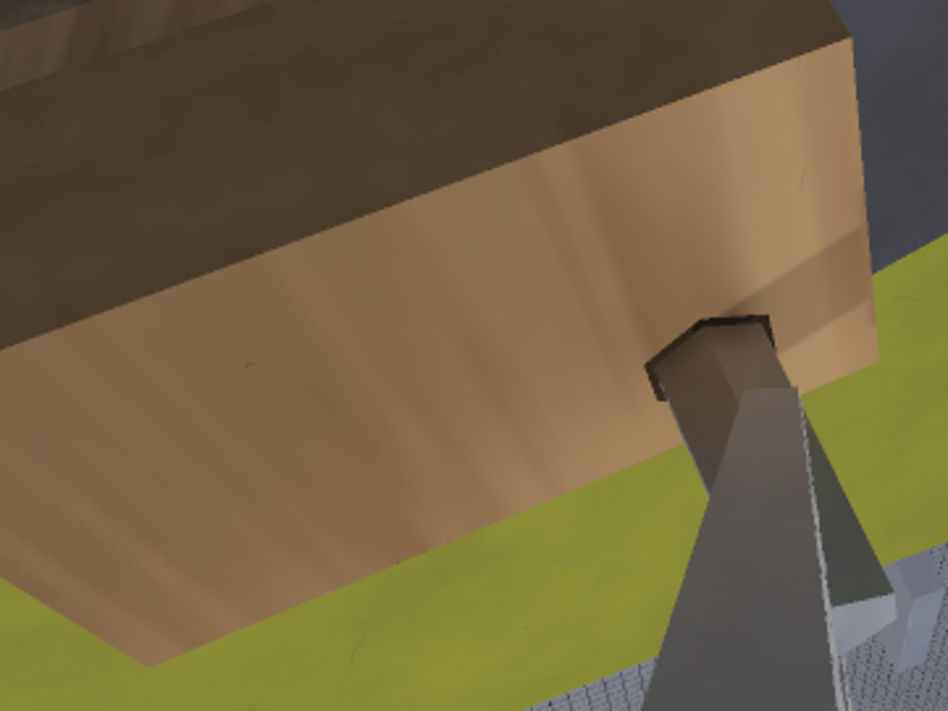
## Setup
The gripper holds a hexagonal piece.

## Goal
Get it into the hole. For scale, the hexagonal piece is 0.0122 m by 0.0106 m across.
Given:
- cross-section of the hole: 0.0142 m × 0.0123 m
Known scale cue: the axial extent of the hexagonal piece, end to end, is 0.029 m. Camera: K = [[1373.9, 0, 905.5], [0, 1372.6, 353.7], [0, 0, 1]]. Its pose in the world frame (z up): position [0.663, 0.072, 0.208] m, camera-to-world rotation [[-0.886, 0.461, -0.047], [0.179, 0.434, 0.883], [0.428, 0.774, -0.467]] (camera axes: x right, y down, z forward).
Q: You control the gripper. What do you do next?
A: It's lined up and straight, so push it straight in.
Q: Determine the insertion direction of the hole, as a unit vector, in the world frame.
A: [0.00, 0.00, -1.00]
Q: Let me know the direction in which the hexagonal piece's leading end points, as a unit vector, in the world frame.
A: [0.00, 0.00, -1.00]
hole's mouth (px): (712, 358)
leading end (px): (712, 361)
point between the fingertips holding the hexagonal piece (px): (784, 447)
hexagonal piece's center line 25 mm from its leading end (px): (818, 588)
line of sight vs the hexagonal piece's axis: 59°
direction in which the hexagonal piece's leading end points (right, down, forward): [-0.43, -0.77, 0.47]
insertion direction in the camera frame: [-0.43, -0.77, 0.47]
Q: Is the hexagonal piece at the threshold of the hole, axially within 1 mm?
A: yes
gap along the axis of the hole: 0 mm
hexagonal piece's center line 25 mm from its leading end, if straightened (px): (818, 588)
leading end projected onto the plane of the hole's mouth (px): (711, 359)
